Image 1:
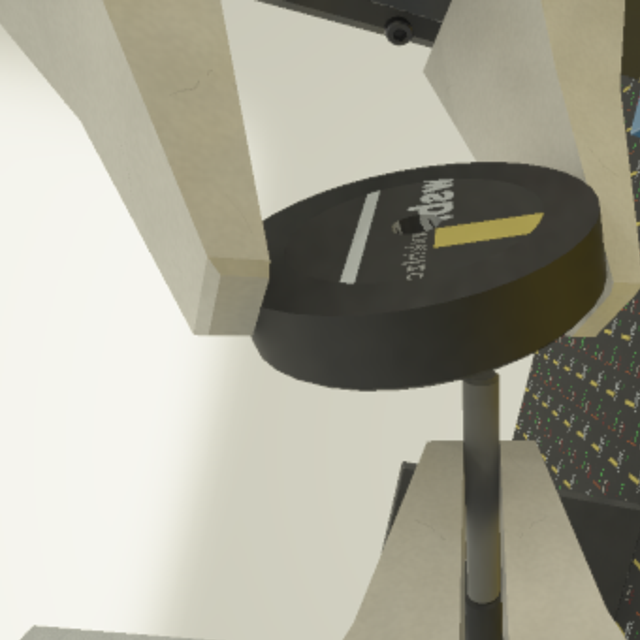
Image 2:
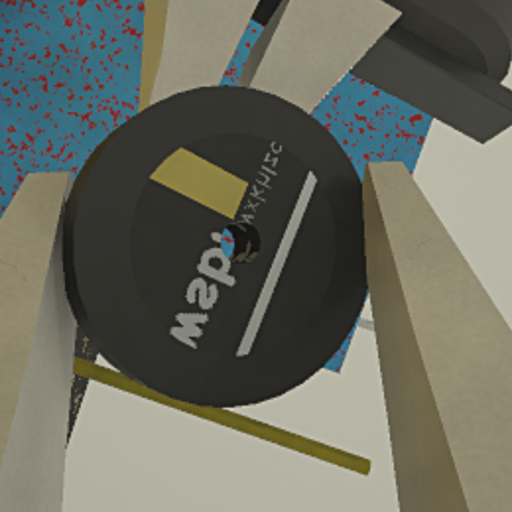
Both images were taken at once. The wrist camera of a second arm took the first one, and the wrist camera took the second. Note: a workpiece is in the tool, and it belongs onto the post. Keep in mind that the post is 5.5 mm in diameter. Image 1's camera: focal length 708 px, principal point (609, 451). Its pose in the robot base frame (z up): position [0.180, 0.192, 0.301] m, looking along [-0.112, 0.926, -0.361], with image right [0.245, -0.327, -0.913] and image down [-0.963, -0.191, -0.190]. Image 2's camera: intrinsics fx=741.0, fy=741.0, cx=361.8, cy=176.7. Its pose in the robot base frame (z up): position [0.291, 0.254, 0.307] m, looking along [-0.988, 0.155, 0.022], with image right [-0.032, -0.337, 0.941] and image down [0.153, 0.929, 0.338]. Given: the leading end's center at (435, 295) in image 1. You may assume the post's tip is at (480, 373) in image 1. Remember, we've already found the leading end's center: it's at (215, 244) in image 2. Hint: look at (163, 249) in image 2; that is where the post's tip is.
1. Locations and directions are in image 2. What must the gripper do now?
Tilt the workpiece's back end 12.2° left, pivoting on its leading end. Shift the workpiece 6.3 mm left. Then slide it straight on.
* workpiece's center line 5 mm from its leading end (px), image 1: (425, 258)
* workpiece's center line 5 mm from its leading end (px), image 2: (228, 243)
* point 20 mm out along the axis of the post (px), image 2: (178, 245)
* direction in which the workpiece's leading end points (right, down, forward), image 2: [-0.54, 0.11, 0.83]
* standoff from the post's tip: 12.7 mm
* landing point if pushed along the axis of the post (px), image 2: (202, 247)
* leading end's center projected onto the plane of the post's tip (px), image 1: (439, 382)
